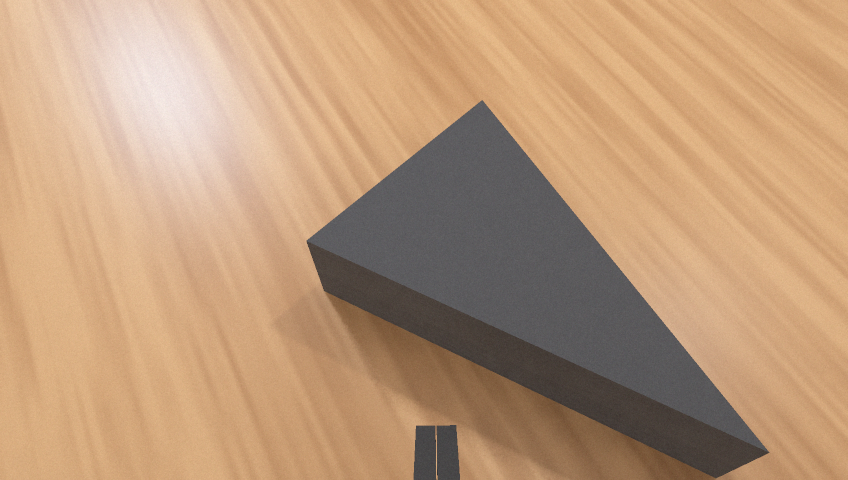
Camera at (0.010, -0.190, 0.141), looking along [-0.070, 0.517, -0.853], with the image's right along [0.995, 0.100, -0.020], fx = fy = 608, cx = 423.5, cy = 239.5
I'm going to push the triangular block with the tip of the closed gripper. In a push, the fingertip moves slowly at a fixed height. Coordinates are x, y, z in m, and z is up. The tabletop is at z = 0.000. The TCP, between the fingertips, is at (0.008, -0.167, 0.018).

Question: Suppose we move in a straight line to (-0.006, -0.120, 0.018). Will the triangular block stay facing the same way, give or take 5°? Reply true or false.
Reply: false

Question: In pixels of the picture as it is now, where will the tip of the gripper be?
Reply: (396, 252)
